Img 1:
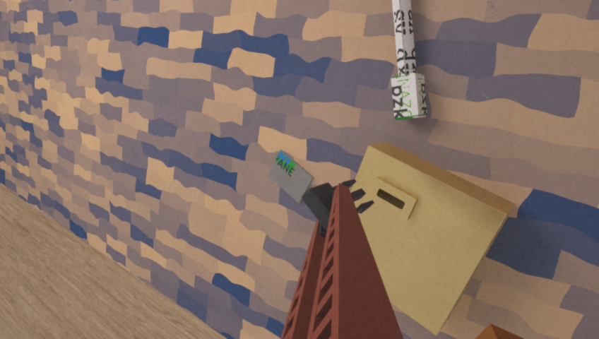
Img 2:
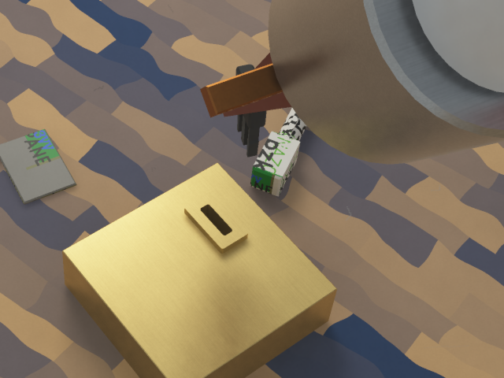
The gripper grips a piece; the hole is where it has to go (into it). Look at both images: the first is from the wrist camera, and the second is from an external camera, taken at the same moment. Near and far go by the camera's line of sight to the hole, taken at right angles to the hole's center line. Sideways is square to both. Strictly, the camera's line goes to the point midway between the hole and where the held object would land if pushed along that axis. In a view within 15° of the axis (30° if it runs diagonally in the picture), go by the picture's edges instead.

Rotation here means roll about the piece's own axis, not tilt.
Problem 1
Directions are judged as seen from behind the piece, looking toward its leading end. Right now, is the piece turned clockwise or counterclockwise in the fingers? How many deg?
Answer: clockwise, 11.3°
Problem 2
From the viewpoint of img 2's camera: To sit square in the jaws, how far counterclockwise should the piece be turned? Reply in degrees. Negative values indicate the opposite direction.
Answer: 11.3
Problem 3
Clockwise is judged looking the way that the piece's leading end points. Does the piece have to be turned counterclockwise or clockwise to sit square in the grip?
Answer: counterclockwise
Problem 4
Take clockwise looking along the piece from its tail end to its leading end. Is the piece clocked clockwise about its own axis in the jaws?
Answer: yes
